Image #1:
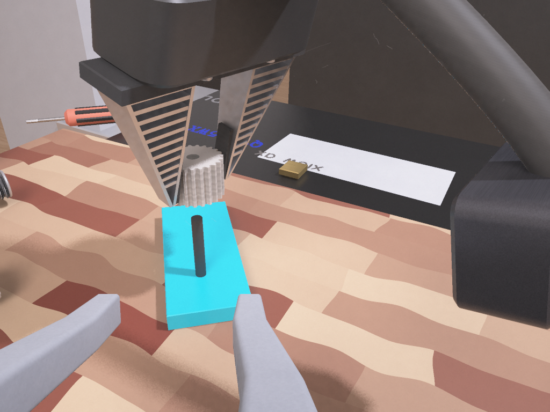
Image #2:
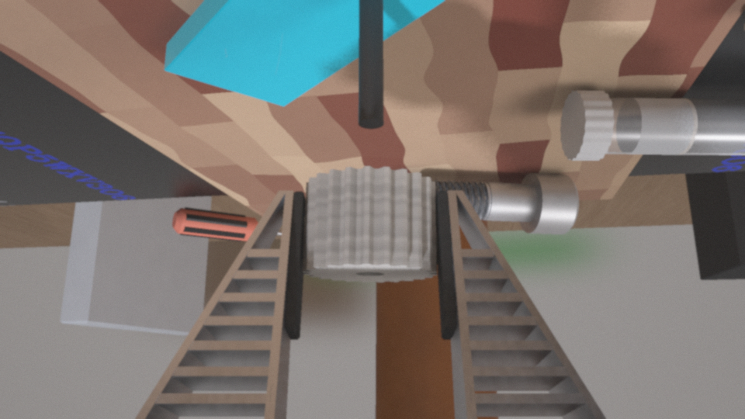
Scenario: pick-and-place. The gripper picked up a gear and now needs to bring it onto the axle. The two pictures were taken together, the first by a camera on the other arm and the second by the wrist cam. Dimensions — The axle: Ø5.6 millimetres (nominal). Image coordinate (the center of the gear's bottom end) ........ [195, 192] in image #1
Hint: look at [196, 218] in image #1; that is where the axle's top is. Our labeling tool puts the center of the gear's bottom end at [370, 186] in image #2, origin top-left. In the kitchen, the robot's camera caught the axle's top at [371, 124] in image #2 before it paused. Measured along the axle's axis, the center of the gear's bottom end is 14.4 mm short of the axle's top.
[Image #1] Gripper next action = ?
It's lined up and straight, so push it straight on.
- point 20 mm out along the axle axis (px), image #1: [193, 181]
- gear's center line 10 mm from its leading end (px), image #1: [194, 173]
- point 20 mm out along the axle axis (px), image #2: [371, 213]
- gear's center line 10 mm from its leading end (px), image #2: [370, 232]
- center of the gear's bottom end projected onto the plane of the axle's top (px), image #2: [370, 123]
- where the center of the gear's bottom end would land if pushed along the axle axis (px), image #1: [197, 218]
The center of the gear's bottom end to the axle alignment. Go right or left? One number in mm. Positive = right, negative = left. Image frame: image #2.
0
